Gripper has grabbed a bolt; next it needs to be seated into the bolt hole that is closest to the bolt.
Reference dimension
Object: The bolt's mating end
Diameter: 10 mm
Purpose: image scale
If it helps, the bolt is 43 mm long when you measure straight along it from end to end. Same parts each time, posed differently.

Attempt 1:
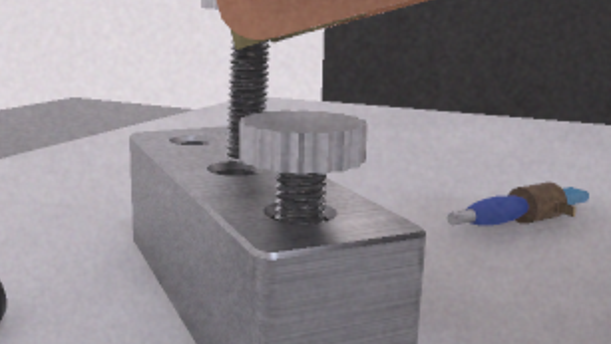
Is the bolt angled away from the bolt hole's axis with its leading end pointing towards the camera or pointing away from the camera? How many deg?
Away, 1°
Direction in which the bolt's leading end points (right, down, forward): [-0.04, 0.96, 0.26]

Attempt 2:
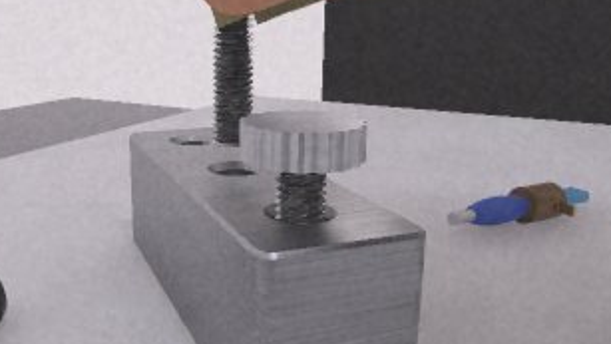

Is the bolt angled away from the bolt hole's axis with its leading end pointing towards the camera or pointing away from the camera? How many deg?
0°
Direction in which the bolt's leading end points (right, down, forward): [0.00, 0.97, 0.24]

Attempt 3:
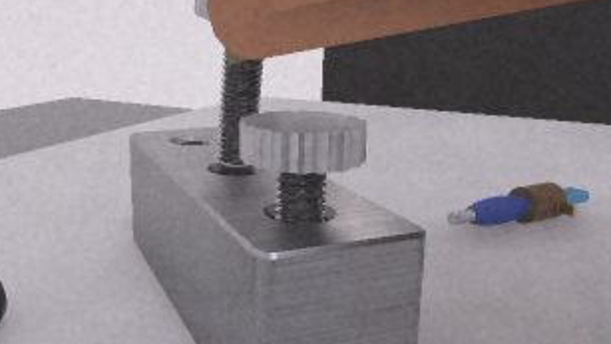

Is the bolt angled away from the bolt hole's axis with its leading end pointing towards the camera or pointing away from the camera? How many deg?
Away, 10°
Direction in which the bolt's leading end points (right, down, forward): [-0.07, 0.91, 0.40]
